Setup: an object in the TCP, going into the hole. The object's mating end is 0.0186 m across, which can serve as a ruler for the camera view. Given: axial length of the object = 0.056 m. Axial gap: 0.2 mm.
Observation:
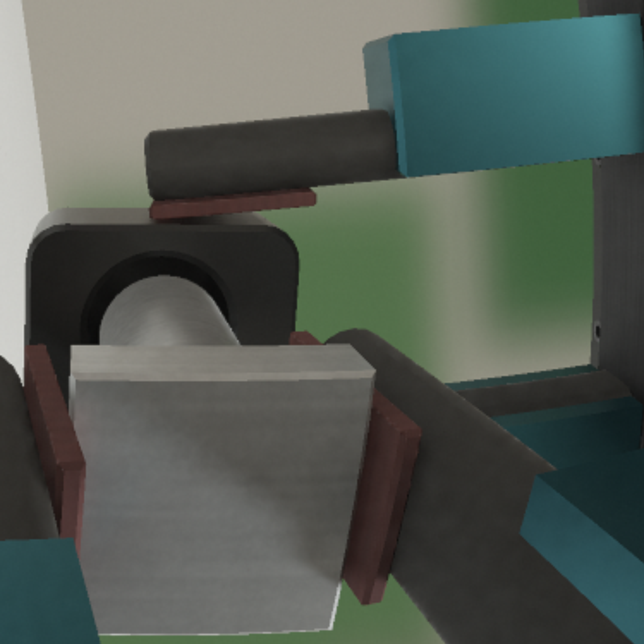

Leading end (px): [161, 337]
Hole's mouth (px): [159, 329]
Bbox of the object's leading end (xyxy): [99, 276, 223, 396]
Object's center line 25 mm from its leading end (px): [179, 394]
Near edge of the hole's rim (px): [138, 261]
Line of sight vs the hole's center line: 16°
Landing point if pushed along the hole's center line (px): [161, 337]
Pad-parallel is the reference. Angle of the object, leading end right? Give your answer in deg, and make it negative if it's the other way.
10
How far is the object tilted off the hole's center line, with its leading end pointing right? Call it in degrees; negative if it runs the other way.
0
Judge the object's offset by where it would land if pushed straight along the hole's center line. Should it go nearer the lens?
Yes
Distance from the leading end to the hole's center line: 1.3 mm
